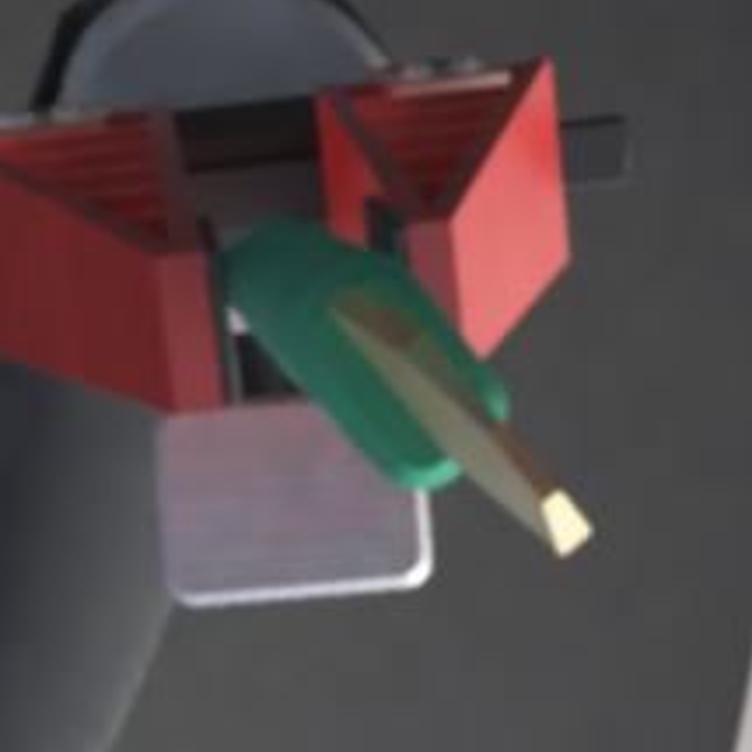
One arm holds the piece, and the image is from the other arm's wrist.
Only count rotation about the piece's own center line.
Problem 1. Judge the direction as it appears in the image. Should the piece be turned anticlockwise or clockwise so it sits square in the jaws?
clockwise

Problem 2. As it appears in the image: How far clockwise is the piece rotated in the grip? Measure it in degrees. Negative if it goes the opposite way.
-32

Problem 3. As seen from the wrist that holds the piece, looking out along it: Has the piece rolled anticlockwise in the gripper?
no

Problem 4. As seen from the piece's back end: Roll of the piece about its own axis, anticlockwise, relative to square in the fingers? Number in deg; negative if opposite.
-32
